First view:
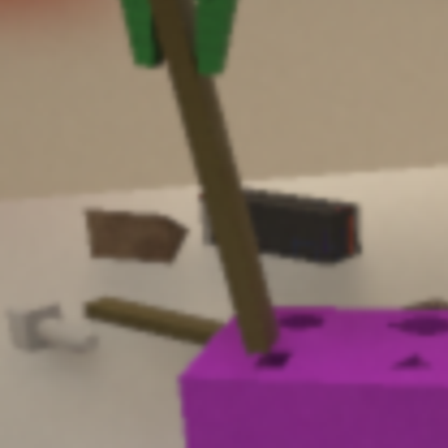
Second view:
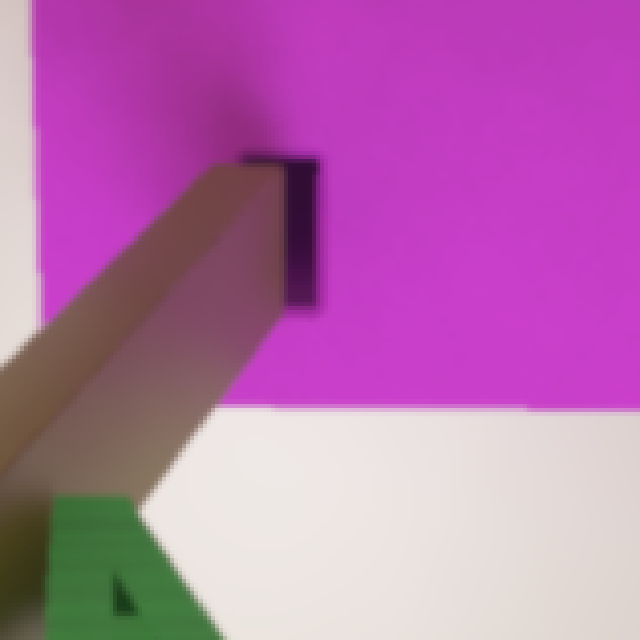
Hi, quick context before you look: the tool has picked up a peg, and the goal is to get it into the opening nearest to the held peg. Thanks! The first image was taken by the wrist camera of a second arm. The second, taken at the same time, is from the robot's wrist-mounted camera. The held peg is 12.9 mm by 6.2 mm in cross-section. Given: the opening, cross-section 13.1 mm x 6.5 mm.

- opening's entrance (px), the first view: [274, 359]
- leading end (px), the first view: [263, 345]
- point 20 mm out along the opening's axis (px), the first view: [268, 285]
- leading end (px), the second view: [247, 241]
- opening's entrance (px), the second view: [279, 234]
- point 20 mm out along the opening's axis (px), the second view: [275, 299]
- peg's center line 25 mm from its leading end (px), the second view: [176, 322]
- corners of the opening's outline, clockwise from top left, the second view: [241, 158], [319, 158], [318, 310], [241, 310]
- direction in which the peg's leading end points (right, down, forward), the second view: [0.30, -0.29, 0.91]
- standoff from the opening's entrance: 3.5 mm
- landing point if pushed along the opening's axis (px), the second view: [248, 230]
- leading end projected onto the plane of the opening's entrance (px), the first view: [264, 358]

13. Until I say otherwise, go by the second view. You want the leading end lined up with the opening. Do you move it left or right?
right

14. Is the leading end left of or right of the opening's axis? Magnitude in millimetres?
2.7 mm left

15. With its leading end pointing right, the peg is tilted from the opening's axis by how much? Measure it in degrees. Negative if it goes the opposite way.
+10

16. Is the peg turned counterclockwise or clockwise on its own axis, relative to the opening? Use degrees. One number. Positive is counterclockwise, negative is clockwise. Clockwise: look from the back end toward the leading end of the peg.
0

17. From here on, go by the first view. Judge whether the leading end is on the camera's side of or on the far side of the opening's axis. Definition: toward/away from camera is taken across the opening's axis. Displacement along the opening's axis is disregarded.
far side

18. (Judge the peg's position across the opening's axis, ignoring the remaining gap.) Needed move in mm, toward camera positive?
1.1 mm
